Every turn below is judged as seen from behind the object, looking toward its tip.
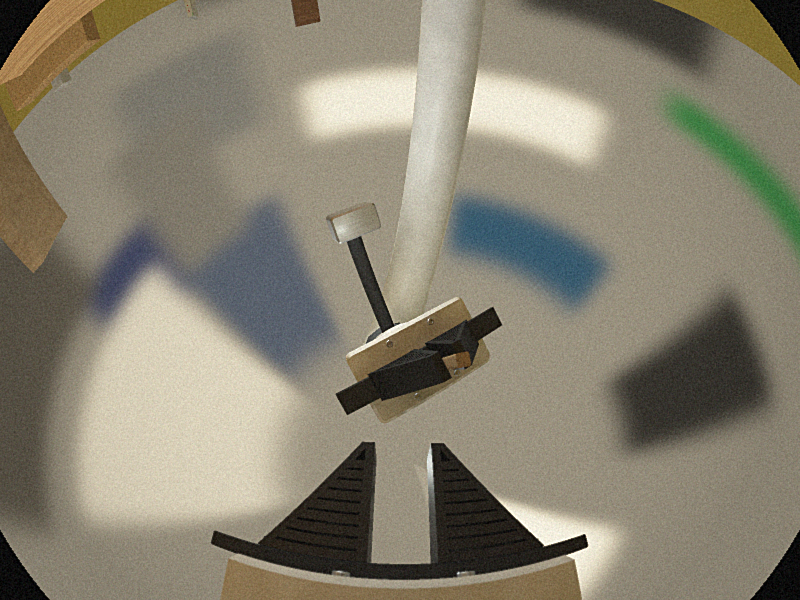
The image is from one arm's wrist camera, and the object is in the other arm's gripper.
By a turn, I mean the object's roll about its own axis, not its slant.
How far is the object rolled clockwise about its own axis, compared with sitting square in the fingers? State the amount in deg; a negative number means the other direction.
-19
